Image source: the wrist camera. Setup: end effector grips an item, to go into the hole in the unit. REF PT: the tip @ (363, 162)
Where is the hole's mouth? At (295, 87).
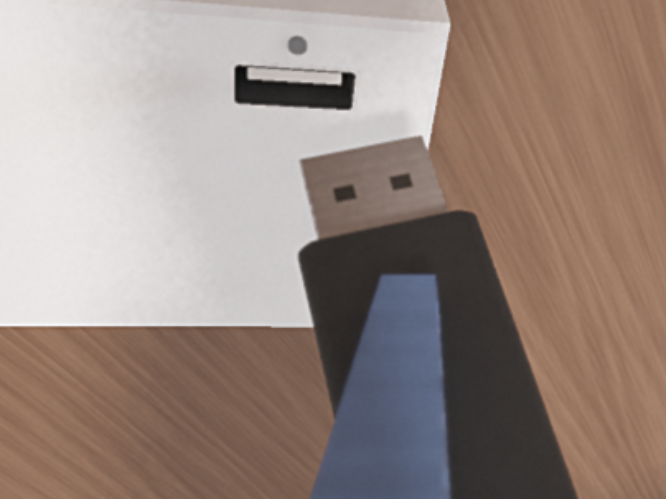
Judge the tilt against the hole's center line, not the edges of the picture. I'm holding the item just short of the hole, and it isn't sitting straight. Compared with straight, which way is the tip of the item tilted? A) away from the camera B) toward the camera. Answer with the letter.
B
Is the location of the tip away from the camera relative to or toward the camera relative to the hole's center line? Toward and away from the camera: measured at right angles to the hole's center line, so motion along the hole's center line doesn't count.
Toward
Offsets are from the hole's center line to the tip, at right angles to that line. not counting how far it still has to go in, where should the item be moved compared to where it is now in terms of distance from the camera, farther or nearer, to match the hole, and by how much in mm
farther, 1.5 mm
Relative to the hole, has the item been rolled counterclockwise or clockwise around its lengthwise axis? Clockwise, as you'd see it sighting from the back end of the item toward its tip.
Counterclockwise
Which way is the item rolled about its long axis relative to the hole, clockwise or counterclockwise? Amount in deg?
13° counterclockwise
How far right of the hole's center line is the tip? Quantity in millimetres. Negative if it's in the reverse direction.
5.9
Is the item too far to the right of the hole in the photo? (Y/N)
Y
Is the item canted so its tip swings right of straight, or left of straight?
Left
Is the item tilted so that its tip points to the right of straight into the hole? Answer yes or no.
no
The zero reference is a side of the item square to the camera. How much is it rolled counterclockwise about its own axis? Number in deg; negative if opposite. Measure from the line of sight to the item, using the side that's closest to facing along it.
-5
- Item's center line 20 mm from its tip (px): (410, 323)
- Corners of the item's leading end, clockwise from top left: (297, 157), (422, 132), (425, 166), (305, 190)
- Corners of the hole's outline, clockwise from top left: (234, 63), (356, 72), (352, 110), (234, 103)
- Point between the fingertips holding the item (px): (416, 337)
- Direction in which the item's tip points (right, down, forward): [-0.28, -0.81, 0.52]
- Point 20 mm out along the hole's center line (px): (307, 217)
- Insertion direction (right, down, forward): [-0.18, -0.78, 0.60]
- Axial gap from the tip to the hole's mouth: 14.7 mm
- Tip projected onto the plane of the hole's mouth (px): (349, 71)
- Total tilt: 8°
